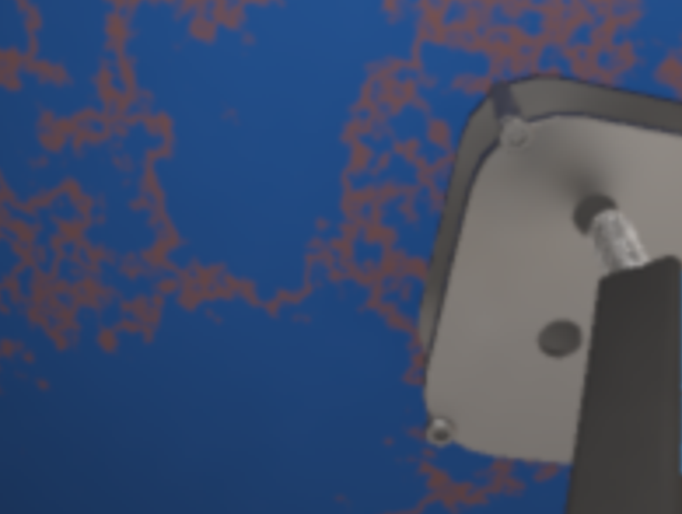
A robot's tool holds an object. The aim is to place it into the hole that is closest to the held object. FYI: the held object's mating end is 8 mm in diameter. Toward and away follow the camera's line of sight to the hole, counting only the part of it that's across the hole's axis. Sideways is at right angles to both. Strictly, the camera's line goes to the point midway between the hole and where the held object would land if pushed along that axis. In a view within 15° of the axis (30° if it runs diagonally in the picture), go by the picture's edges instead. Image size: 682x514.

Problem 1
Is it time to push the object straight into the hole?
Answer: Not yet. Shift the object 1.0 mm to the left. Then guide it straight in.

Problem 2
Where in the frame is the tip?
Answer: [609, 230]

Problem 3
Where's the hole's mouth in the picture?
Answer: [596, 216]

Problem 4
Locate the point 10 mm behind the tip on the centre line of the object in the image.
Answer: [621, 256]

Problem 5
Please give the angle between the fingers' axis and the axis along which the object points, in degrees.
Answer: 16

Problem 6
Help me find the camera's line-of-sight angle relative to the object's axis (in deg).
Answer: 29
